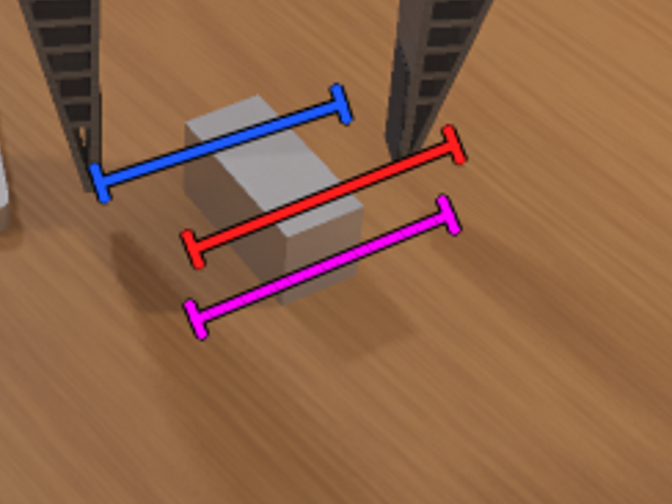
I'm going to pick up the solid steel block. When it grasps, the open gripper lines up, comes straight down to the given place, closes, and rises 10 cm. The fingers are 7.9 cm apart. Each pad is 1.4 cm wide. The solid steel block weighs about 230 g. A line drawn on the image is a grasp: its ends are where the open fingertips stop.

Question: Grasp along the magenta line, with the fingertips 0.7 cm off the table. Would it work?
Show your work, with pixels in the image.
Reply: Open fingertips: [195, 319] and [448, 214]
Way in: clear.
The fingers overlap it by 1.8 cm from their tips.
Width at the pads: 2.3 cm
Once gripped, the pads press on it head-on.
Weight: about 230 g
Center of mass: [270, 198], 2.3 cm horizontally from the middle of where it's gripped
The pads can hold that.
Answer: Yes.
